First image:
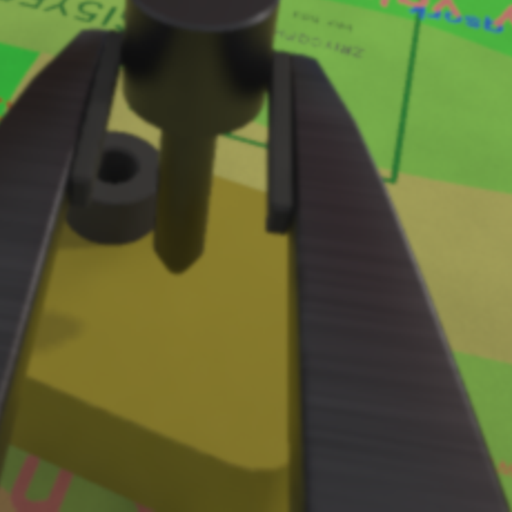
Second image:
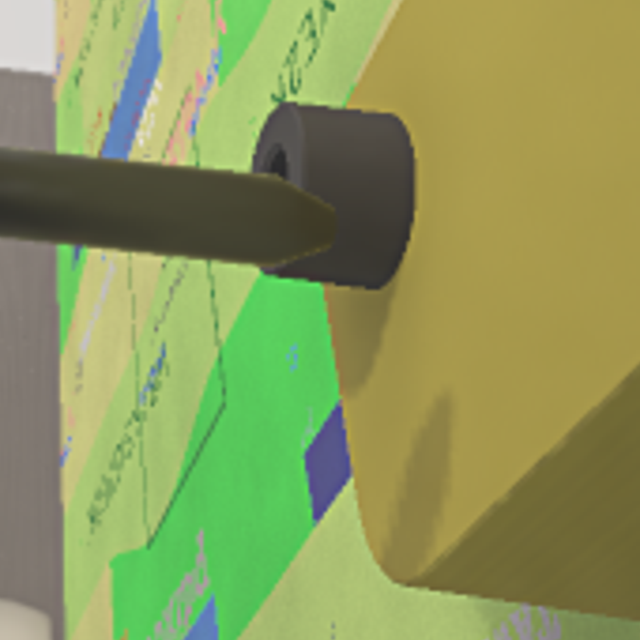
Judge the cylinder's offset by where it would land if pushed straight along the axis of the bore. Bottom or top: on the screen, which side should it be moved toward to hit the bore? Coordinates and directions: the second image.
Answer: top

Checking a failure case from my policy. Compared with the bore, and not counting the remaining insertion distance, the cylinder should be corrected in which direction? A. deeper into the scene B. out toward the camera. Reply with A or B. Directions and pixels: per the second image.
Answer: A

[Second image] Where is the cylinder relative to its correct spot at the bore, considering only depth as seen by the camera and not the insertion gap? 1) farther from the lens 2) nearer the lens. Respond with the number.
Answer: 2

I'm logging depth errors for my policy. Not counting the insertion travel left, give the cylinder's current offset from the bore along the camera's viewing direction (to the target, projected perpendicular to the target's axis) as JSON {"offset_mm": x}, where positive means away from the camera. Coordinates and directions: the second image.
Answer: {"offset_mm": -26.6}
